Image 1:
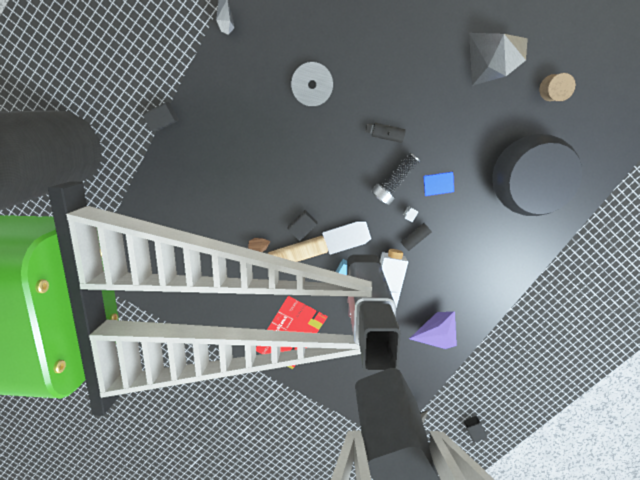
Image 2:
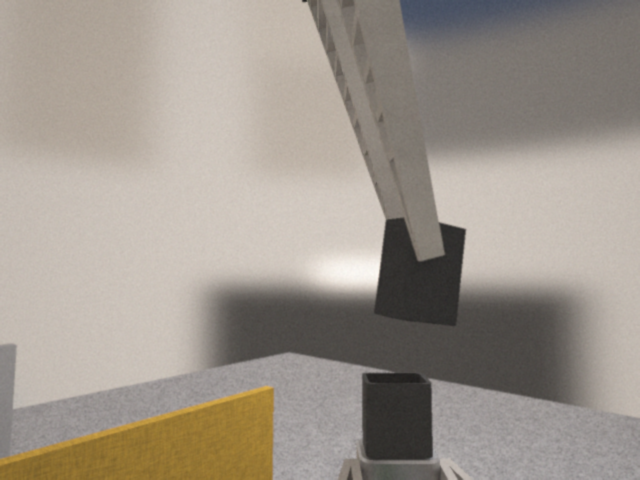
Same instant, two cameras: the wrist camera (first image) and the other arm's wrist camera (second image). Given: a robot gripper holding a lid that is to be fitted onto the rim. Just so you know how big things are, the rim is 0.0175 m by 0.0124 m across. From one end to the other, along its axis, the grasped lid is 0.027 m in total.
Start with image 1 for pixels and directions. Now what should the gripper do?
Tilt the lid's rear end 8° nearer to the camera, pivoting on its leading end. Turn it 26° clockwise, as seen from its rear end. Move the lid 1.7 mm to the right and 5.2 mm nearer to the camera. Then guide it straight on.

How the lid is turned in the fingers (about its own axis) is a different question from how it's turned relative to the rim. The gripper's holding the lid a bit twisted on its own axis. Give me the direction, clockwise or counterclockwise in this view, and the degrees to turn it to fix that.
Clockwise, 26°

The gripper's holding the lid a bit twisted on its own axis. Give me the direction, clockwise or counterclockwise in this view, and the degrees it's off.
Counterclockwise, 26°

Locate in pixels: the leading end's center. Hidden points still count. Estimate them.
(386, 394)

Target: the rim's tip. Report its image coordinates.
(381, 350)

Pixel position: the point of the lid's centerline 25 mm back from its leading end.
(403, 470)

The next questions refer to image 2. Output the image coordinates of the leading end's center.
(414, 319)

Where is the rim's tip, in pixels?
(395, 377)

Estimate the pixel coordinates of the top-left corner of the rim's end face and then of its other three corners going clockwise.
(361, 372), (421, 372), (433, 384), (365, 384)

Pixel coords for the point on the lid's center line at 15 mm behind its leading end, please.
(420, 266)

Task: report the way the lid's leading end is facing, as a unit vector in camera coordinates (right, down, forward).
[-0.14, 0.98, -0.11]

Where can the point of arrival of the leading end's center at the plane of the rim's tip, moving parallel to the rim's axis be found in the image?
(415, 378)

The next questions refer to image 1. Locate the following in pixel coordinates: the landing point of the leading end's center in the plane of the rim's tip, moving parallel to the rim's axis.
(379, 364)
